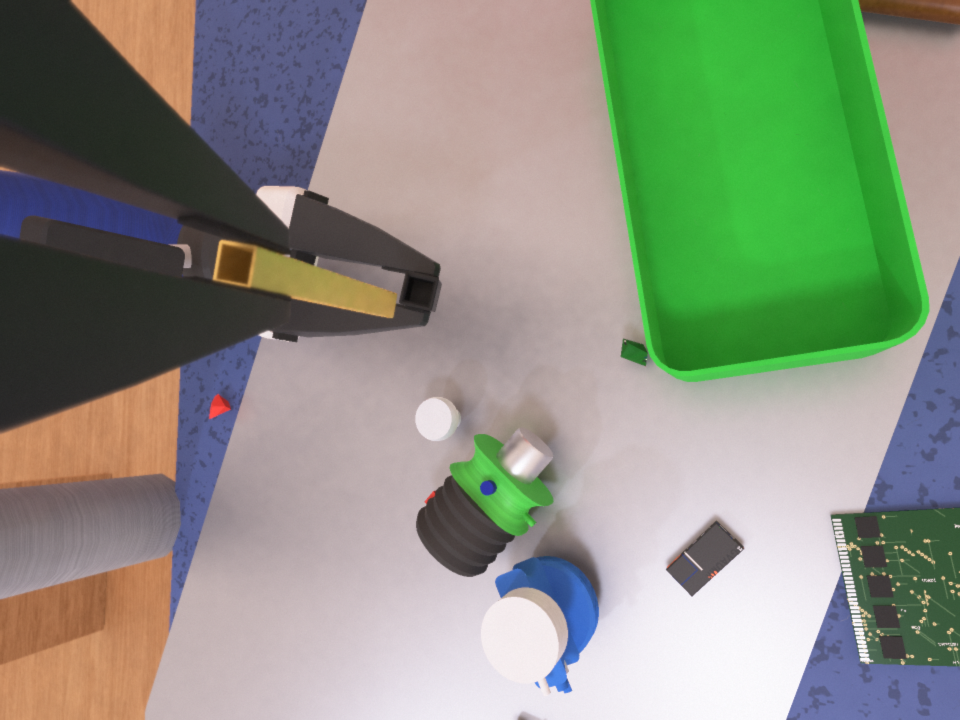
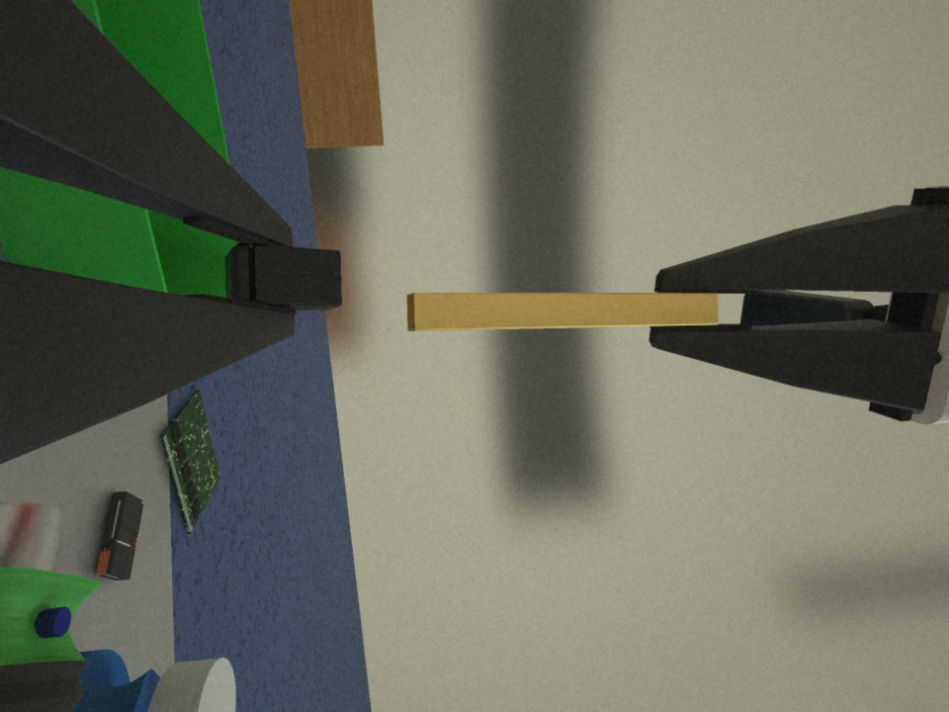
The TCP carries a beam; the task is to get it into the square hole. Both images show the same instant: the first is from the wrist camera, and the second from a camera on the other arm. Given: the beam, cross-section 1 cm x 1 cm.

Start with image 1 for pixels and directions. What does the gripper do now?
Swing the beam's back end 12° right and 4° toward the bottom of the picture, pivoting on its tip. Roll it 3° clockwise, as seen from its back end. Move the beam 12.3 mm right and 6.1 mm toward the top of the picture. Then push it straight in.

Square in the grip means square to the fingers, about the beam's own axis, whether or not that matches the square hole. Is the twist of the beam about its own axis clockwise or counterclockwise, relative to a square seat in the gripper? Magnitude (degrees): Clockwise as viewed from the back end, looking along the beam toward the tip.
11° clockwise

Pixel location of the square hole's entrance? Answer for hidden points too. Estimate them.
(418, 290)

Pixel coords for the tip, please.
(383, 303)

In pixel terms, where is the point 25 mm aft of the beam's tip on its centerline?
(357, 296)

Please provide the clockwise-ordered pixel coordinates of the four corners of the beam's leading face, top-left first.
(374, 289), (397, 293), (393, 318), (369, 314)

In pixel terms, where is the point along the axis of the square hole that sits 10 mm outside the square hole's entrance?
(416, 289)

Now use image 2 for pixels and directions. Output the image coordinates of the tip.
(410, 312)

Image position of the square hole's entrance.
(333, 281)

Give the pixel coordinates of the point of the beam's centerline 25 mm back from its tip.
(498, 311)

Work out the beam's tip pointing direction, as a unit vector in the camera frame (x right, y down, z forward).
[-0.95, 0.03, -0.30]

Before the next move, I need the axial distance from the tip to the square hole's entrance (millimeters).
17.6

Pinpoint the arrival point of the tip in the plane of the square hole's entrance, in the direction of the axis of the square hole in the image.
(346, 311)

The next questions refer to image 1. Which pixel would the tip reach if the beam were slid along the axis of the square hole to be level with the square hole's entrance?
(389, 305)

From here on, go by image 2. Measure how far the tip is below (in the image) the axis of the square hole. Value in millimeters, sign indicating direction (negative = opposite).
7.5

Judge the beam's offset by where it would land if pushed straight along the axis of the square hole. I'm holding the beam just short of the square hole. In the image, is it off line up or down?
down
